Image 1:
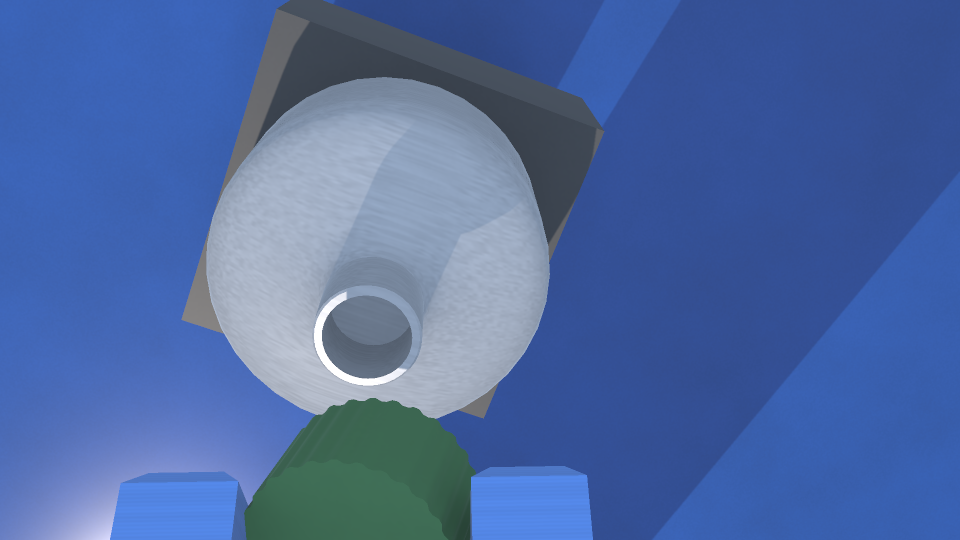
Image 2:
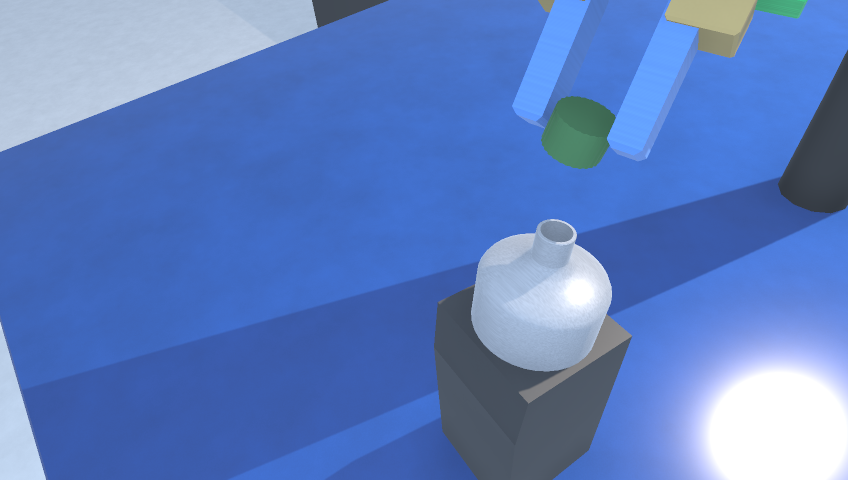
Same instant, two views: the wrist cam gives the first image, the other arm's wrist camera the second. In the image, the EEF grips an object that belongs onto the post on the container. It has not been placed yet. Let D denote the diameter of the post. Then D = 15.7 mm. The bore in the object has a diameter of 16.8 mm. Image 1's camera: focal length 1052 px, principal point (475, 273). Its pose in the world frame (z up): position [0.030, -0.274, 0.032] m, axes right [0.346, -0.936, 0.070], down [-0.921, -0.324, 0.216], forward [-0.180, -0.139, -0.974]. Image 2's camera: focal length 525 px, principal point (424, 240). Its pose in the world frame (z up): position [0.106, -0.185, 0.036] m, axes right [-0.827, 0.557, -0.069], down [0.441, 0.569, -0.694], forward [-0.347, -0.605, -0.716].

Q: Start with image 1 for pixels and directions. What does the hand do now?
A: Tilt the object's rear end 11.6° to the right, pivoting on its leading end. Shift the object 4.6 mm to the left and 3.0 mm nearer to the camera. Then push it straight on.
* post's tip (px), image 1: (367, 337)
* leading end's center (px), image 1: (381, 488)
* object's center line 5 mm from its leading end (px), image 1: (369, 512)
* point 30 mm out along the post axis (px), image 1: (348, 439)
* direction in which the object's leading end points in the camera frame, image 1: [0.18, -0.32, 0.93]
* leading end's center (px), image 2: (571, 147)
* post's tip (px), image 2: (556, 231)
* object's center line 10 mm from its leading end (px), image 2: (582, 125)
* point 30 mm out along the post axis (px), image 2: (574, 167)
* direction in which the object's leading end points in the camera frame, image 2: [-0.20, 0.64, 0.74]
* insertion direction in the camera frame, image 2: [-0.04, 0.75, 0.67]
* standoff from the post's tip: 34.9 mm
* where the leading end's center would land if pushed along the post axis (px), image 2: (551, 222)
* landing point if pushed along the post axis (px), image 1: (396, 360)

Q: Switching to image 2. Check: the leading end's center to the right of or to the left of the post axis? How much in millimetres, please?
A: 2.9 mm left
